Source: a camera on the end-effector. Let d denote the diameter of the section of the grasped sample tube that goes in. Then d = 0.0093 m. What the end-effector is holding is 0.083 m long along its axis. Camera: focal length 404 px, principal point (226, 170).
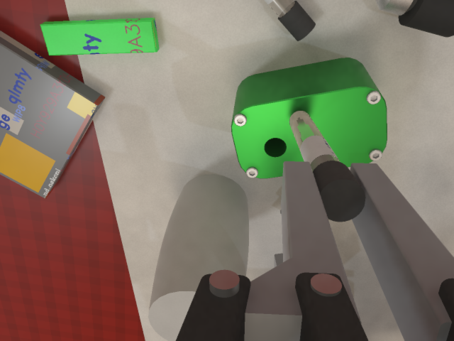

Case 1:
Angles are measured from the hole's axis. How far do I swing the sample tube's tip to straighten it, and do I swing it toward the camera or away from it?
12.4°, toward the camera
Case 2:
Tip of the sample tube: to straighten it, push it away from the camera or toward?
Toward
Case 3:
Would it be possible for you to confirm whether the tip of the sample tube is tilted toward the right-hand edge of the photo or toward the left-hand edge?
It is tilted toward the left-hand edge.
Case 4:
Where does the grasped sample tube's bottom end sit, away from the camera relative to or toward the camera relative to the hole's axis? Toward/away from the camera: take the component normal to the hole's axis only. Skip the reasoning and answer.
toward
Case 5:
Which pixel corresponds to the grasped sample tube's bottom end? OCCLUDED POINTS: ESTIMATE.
(299, 120)
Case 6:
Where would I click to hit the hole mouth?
(275, 147)
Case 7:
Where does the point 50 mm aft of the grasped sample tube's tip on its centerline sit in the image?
(318, 157)
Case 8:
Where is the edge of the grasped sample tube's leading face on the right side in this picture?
(309, 119)
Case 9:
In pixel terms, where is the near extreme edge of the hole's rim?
(274, 137)
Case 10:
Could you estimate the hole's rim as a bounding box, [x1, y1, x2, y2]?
[264, 137, 286, 157]
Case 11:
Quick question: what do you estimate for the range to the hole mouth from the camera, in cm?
18.6 cm
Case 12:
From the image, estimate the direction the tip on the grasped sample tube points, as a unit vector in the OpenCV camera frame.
[0.05, -0.34, 0.94]
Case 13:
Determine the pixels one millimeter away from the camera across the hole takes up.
1.9
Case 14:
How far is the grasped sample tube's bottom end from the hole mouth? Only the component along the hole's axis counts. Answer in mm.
2.0 mm
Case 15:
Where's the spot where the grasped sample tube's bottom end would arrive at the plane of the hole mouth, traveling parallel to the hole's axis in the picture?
(299, 118)
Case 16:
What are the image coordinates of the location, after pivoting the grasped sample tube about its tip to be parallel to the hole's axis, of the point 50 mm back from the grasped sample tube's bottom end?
(310, 188)
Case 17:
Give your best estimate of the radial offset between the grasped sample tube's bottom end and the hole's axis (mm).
17.6 mm
